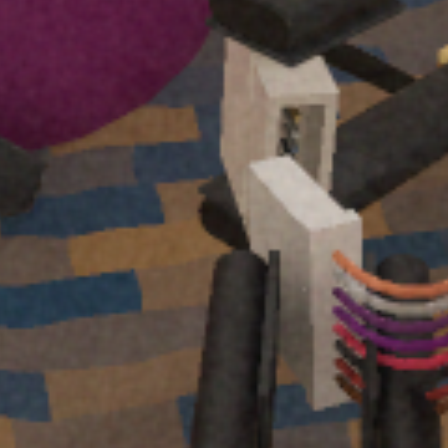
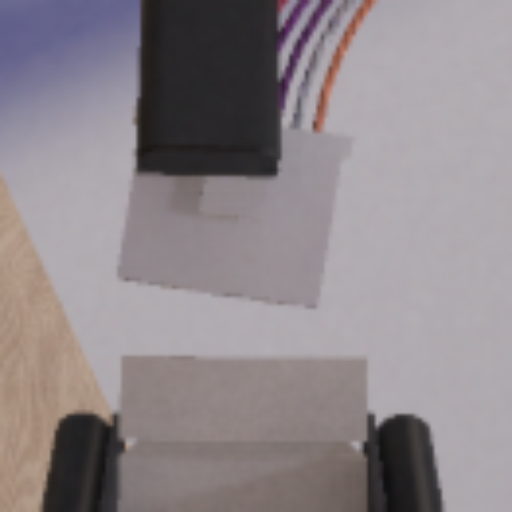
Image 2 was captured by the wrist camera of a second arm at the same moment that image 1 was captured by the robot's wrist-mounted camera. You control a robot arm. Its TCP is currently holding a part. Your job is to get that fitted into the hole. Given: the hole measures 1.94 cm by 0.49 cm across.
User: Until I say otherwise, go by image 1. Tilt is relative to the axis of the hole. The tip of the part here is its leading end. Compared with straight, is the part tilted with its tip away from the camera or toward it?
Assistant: It's tilted with its tip away from the camera.
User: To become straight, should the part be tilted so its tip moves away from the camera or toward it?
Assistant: It should be tilted so its tip moves toward the camera.
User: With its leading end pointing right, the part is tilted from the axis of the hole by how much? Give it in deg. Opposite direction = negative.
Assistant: -12
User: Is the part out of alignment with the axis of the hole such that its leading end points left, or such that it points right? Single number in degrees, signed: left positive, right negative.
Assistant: +12
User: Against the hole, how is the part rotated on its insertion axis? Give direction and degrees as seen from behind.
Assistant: Anticlockwise 3°
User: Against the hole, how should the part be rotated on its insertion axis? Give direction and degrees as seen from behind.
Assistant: Clockwise 3°
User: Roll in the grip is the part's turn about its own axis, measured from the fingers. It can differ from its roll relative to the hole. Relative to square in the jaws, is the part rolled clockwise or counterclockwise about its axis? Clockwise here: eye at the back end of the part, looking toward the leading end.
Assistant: counterclockwise
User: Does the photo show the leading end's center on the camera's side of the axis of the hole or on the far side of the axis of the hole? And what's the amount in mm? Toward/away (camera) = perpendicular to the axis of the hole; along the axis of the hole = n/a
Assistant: far side, 1 mm
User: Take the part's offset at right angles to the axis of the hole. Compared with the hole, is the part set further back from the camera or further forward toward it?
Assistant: Further back
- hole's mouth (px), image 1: (296, 181)
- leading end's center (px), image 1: (270, 239)
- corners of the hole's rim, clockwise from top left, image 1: (279, 106), (325, 103), (312, 250), (268, 254)
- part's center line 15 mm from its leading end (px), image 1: (330, 310)
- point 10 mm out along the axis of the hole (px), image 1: (319, 237)
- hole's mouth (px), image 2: (244, 357)
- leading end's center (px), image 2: (216, 292)
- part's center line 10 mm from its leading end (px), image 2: (232, 189)
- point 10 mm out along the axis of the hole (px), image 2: (245, 249)
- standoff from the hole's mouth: 6 mm
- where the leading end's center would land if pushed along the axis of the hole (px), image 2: (215, 356)
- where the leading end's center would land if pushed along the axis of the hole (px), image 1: (258, 204)
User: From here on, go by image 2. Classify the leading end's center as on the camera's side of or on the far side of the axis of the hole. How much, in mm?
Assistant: far side, 4 mm
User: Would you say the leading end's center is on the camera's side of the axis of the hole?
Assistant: no
